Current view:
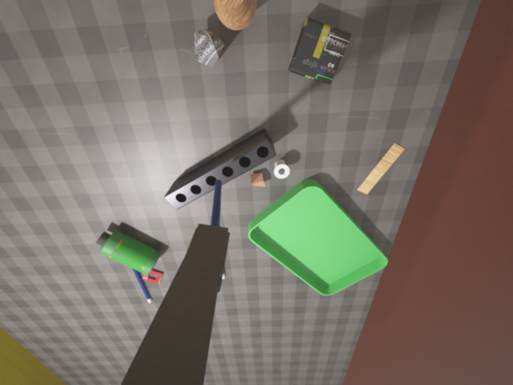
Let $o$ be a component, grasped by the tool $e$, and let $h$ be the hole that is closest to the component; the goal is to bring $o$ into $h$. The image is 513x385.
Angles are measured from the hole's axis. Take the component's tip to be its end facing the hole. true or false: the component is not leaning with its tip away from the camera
false
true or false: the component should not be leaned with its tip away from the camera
true
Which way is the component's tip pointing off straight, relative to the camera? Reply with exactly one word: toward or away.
away
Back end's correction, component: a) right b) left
b
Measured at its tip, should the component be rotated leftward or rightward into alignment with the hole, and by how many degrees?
Rightward, 5°
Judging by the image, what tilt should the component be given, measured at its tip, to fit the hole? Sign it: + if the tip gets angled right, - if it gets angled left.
5°
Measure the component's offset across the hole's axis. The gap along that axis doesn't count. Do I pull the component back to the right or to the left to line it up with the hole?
right
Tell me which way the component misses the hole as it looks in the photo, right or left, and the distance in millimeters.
Left, 8 millimeters
